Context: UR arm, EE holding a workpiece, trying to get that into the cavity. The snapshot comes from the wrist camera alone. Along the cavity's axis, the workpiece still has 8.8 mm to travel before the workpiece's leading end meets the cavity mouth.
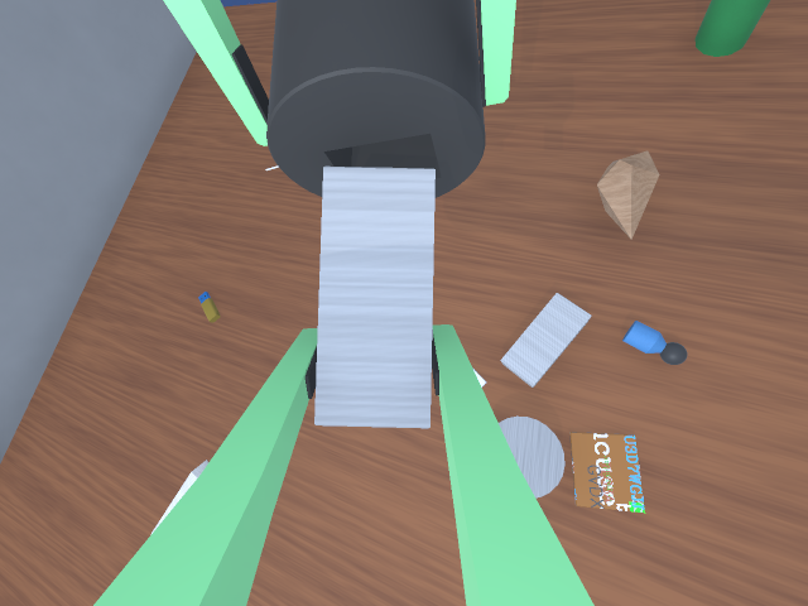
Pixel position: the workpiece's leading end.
(381, 181)

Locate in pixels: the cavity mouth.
(386, 165)

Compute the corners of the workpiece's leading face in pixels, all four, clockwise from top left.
(325, 166), (433, 168), (429, 193), (338, 191)

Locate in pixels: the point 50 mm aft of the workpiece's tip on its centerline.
(377, 336)

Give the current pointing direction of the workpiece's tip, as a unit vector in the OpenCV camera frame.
[0.02, -1.00, 0.05]

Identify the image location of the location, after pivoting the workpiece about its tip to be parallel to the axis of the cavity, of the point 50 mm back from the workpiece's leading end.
(382, 334)

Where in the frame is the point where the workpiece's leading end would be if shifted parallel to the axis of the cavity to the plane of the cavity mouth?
(381, 157)

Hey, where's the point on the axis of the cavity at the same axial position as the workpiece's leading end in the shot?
(386, 188)

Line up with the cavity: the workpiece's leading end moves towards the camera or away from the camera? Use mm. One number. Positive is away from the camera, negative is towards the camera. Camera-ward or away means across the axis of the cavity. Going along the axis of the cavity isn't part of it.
4.7

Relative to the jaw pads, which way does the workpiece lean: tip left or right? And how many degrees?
Right, 3°

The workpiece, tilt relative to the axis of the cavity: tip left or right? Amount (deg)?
Right, 2°

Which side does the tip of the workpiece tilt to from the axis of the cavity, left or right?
Right

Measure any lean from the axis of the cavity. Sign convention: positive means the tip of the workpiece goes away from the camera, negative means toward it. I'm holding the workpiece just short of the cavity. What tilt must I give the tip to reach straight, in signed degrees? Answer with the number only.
11

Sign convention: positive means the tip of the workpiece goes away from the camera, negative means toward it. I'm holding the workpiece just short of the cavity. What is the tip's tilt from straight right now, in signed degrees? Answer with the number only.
-11

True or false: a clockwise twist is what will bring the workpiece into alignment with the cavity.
False

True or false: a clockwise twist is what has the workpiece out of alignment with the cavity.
True

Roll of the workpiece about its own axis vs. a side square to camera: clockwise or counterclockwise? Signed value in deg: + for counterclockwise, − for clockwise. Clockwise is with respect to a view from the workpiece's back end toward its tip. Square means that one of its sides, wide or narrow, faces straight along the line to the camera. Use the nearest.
4
